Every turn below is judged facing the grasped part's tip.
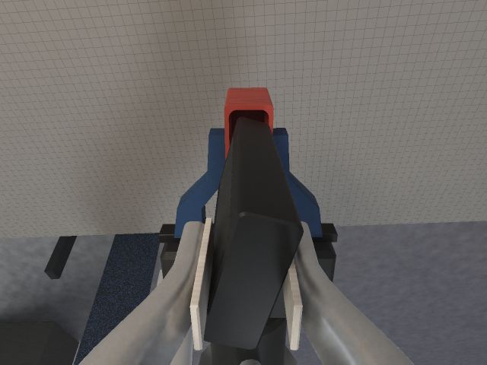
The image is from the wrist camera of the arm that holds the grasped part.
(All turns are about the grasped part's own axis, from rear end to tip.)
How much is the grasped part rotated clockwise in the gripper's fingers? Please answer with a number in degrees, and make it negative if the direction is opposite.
-16
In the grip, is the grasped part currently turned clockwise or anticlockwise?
anticlockwise
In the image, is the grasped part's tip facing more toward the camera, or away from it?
away
